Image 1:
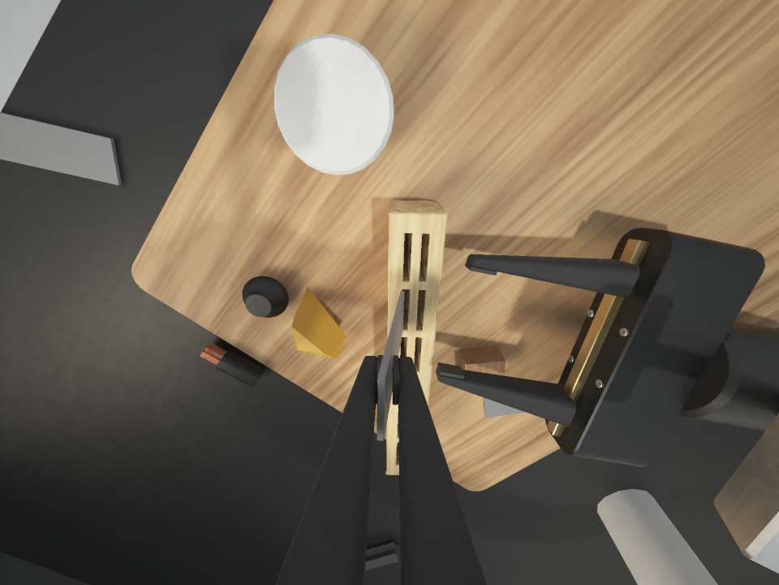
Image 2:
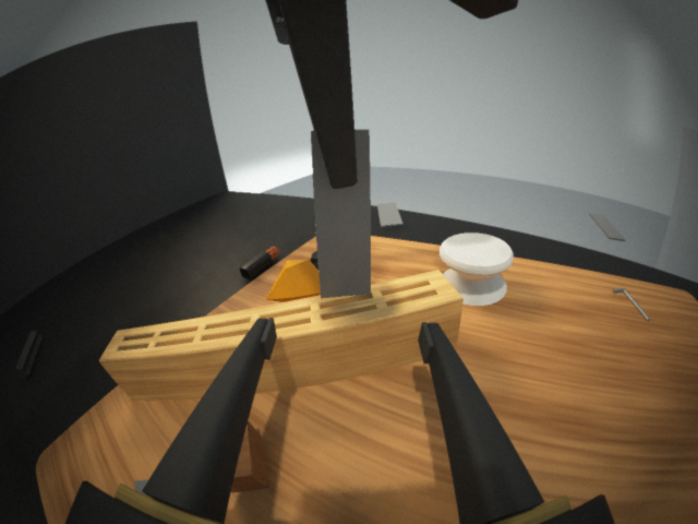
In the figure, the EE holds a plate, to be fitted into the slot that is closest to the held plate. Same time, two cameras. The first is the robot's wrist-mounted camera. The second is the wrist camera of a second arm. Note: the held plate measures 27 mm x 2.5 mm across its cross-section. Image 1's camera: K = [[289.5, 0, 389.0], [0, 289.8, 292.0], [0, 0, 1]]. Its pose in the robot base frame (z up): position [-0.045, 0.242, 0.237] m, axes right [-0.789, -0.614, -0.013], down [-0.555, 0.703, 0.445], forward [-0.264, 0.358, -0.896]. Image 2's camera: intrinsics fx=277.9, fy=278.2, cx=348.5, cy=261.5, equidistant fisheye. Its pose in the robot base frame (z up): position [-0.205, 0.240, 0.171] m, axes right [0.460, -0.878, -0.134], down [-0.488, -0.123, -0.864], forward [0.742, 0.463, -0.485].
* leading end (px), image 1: (401, 311)
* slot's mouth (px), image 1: (405, 311)
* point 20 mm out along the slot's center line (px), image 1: (406, 329)
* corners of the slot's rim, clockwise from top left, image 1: (402, 290), (409, 290), (407, 330), (401, 330)
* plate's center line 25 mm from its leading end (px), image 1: (397, 330)
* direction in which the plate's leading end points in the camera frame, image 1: [0.12, -0.32, 0.94]
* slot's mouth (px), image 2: (345, 300)
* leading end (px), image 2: (345, 295)
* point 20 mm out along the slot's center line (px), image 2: (340, 268)
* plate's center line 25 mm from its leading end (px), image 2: (344, 251)
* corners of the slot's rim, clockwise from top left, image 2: (319, 303), (370, 293), (372, 297), (320, 308)
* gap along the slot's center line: 0.0019 m
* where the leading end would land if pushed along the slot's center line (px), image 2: (346, 298)
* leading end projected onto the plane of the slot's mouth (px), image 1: (401, 310)
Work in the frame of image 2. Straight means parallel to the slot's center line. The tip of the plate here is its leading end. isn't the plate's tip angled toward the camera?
yes
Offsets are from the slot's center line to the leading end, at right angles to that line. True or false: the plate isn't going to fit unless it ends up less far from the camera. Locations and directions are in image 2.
True
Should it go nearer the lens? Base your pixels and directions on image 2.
Yes
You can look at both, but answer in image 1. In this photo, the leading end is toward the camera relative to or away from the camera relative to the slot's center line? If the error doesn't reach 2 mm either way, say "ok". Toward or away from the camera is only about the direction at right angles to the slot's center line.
ok
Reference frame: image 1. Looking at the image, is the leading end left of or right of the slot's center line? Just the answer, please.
left
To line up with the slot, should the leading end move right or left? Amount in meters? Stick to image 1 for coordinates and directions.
0.0022 m right
